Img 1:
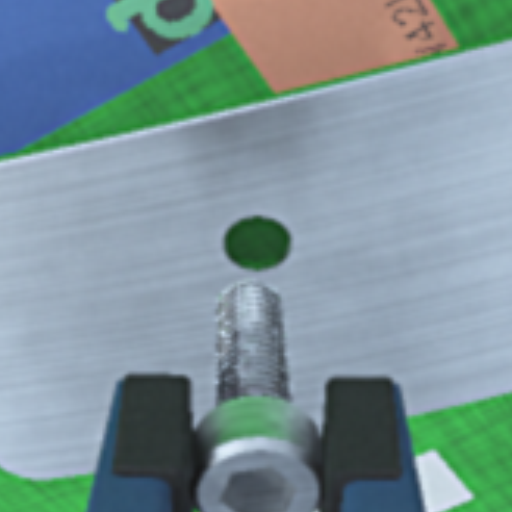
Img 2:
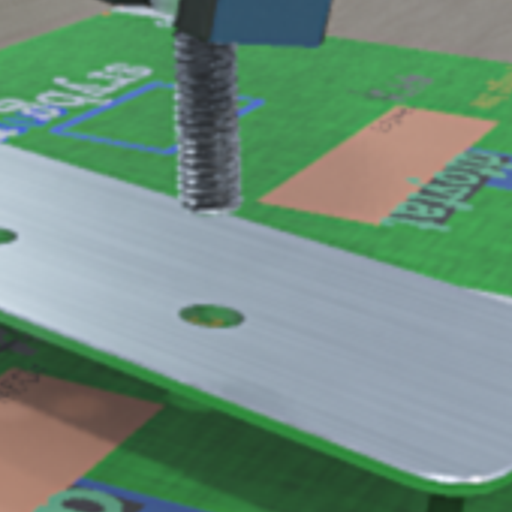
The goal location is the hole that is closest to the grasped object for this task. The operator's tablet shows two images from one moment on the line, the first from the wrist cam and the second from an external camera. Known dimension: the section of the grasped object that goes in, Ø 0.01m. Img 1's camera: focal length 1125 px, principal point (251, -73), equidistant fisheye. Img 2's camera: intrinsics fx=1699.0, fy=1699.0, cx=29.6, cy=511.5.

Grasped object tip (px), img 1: (249, 307)
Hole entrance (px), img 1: (257, 243)
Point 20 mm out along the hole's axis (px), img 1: (258, 327)
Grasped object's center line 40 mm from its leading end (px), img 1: (258, 491)
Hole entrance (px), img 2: (211, 316)
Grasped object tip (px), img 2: (210, 205)
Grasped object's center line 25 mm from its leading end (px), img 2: (205, 48)
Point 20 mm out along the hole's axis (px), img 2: (224, 198)
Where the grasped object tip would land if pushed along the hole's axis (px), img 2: (198, 321)
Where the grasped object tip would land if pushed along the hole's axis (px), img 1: (249, 226)

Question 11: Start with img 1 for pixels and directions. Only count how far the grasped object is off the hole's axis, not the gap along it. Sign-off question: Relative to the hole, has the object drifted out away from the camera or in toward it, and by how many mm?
In toward the camera, 3 mm

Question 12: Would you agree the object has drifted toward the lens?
Yes

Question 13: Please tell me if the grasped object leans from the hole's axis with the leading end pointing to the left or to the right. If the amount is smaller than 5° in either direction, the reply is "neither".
neither

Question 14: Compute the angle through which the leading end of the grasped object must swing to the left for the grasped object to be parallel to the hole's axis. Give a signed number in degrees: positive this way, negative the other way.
-1

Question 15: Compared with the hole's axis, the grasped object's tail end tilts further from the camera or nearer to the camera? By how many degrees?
Nearer, 8°

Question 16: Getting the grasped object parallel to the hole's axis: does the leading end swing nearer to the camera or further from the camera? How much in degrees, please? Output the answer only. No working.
Nearer, 8°
